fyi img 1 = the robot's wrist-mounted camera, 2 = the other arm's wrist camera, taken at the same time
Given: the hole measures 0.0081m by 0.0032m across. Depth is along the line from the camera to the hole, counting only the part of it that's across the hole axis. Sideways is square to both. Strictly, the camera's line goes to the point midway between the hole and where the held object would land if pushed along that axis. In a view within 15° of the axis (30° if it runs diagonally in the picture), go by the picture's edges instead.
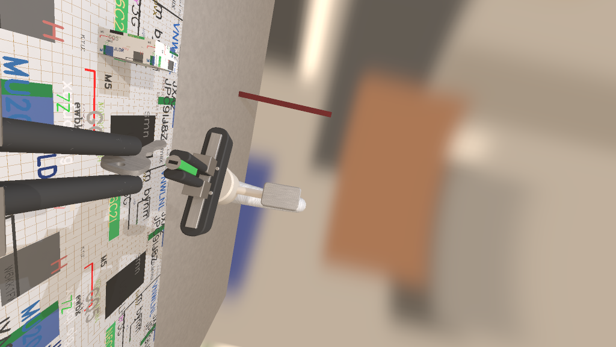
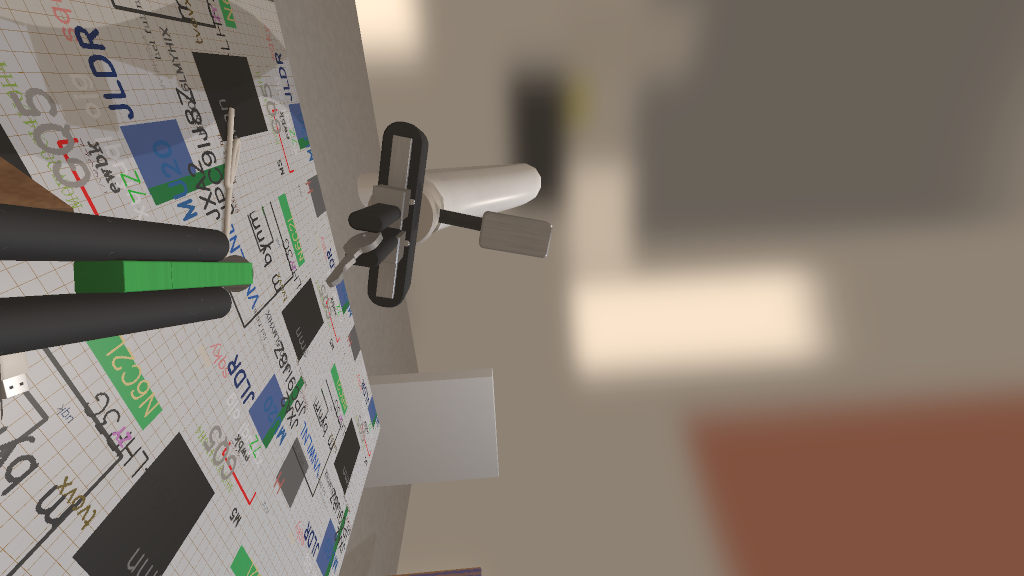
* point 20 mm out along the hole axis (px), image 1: (163, 157)
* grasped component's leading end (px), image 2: (330, 285)
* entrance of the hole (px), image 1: (173, 162)
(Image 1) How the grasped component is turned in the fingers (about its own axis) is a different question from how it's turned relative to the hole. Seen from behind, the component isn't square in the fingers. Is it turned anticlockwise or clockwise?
clockwise
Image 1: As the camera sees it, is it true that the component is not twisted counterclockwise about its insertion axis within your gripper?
Yes
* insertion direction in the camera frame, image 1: [-0.13, 0.19, 0.97]
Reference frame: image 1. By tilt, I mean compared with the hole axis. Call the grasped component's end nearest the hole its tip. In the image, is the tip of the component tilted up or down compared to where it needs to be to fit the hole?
up
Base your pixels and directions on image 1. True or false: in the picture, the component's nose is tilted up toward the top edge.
True
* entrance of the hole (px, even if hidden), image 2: (235, 273)
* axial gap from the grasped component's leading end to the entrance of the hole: 0.0483 m
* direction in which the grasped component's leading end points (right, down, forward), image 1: [-0.08, -0.38, 0.92]
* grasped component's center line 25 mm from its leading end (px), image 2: (351, 257)
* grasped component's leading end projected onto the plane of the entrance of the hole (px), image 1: (187, 157)
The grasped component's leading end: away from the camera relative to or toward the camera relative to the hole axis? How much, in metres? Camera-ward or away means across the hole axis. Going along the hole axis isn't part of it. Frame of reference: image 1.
toward, 0.0083 m
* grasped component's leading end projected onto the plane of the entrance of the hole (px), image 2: (265, 291)
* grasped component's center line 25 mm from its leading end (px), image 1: (144, 153)
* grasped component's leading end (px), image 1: (163, 142)
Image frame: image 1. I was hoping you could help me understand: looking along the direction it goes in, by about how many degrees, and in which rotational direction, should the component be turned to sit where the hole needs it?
10° counterclockwise
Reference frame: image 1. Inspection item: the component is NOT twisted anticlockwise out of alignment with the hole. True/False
True
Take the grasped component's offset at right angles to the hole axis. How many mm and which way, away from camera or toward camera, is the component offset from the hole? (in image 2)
10.8 mm toward the camera.
